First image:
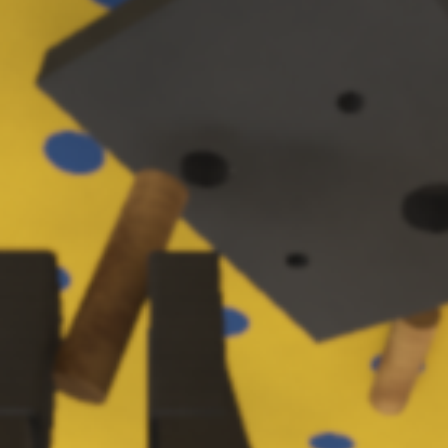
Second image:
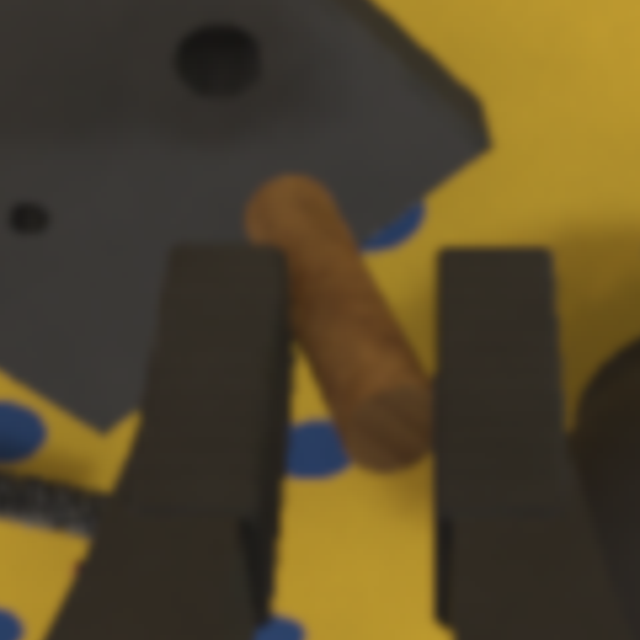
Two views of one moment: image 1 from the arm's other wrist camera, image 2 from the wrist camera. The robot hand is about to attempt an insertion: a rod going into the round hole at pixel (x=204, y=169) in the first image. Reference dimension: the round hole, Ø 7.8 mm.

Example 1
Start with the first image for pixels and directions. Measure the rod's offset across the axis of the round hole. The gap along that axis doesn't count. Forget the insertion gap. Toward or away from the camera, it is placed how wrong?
Too much toward the camera

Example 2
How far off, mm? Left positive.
5.5 mm

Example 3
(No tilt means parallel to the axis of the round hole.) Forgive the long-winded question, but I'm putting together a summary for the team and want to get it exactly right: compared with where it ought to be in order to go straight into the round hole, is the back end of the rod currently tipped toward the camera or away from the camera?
Away

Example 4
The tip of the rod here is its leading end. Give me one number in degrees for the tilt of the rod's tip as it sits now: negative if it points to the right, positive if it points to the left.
-11°

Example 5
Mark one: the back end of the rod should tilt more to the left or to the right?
right

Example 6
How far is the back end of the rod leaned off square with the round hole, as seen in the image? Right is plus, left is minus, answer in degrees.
-11°
